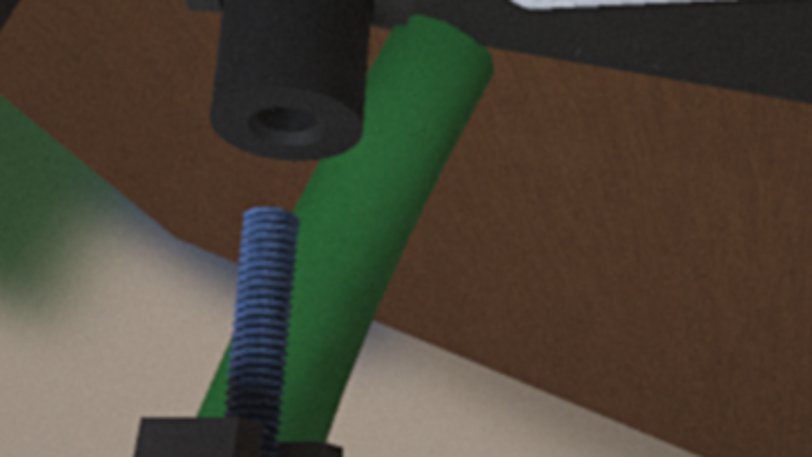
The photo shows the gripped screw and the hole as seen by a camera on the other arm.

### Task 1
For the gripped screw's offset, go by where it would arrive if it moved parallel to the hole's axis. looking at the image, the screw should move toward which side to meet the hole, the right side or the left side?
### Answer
the right side
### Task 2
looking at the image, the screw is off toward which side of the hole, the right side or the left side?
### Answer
the left side
